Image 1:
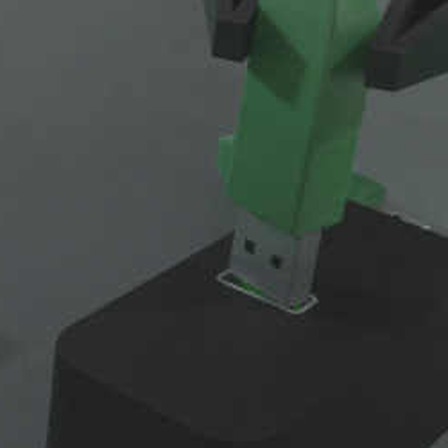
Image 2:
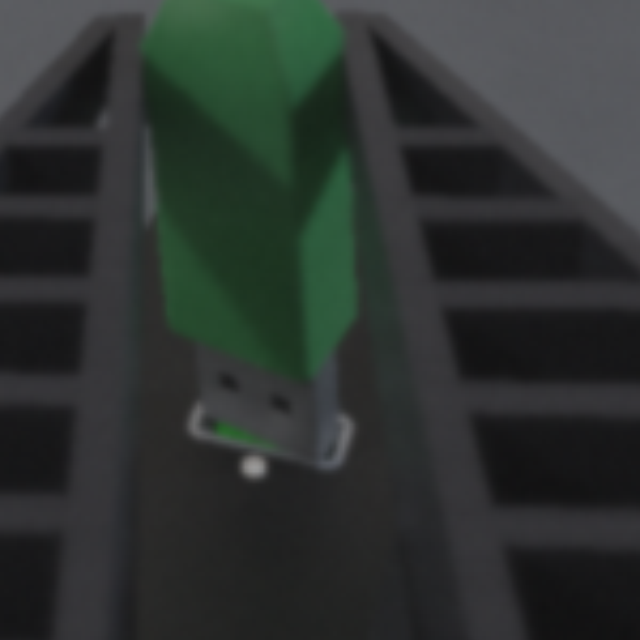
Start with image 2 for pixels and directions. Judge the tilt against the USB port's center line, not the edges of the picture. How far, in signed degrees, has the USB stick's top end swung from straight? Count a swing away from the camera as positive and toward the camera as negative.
-3°

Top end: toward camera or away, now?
toward

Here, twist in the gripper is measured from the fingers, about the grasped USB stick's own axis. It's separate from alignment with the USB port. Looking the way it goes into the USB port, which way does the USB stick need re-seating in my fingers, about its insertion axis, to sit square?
Counterclockwise

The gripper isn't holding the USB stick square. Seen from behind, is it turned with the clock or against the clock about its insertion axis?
It's turned with the clock.

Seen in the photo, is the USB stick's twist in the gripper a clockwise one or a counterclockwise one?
It's a clockwise twist.

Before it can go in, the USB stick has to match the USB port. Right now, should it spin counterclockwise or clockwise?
counterclockwise

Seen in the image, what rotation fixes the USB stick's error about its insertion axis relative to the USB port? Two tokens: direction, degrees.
anticlockwise 13
